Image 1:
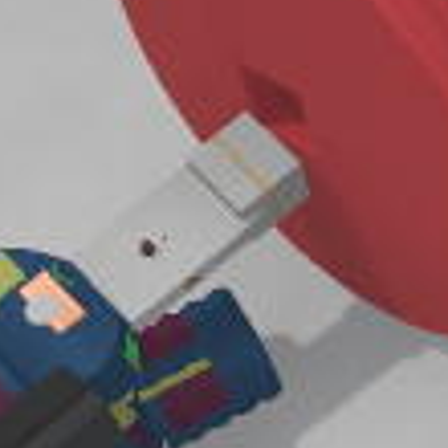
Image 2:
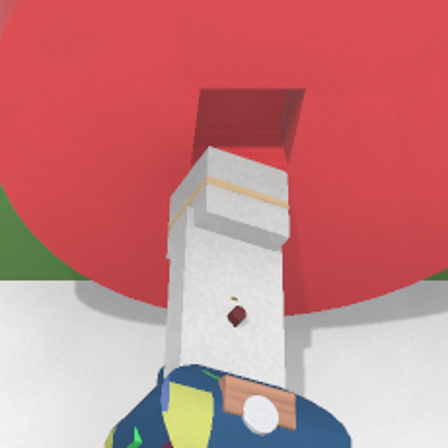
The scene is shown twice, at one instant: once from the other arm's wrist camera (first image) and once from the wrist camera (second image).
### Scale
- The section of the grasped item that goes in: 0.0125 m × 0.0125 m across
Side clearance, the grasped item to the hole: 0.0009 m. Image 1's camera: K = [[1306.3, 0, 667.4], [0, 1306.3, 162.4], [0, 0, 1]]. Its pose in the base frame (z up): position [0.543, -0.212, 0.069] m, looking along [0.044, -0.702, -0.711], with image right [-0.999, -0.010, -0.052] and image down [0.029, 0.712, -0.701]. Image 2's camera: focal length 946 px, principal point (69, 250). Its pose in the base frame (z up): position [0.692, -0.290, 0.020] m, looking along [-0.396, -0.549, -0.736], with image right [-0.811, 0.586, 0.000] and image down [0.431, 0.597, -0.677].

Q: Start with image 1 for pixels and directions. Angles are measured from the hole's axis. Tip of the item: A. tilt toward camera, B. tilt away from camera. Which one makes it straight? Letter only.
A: B

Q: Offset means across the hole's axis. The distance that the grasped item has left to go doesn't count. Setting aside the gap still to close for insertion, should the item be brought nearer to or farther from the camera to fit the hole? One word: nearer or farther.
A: nearer

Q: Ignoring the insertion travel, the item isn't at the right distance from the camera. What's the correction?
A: Bring it closer to the camera.

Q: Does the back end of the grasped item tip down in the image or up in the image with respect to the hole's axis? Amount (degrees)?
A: 1 degree down

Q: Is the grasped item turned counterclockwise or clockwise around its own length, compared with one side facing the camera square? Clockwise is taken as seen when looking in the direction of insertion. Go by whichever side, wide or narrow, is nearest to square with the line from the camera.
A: Counterclockwise

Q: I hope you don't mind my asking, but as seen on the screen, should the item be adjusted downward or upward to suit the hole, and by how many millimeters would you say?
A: Upward, 5 mm

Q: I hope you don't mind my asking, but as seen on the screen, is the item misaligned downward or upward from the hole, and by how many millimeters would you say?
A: Downward, 5 mm

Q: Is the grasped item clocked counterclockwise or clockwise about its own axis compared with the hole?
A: Clockwise
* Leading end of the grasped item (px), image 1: (279, 153)
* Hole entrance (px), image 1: (278, 111)
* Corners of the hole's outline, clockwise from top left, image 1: (234, 60), (297, 94), (320, 161), (260, 127)
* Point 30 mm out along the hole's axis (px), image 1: (119, 232)
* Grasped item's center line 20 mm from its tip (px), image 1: (177, 235)
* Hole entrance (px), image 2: (245, 129)
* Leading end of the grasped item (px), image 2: (227, 182)
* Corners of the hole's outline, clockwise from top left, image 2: (200, 88), (305, 88), (287, 167), (190, 167)
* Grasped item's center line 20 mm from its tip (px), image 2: (225, 297)
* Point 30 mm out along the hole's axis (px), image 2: (277, 292)
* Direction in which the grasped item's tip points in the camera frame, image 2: [0.11, -0.81, 0.57]
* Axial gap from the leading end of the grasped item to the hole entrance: 1 mm
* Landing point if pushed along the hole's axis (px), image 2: (226, 175)
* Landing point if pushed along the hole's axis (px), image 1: (286, 148)
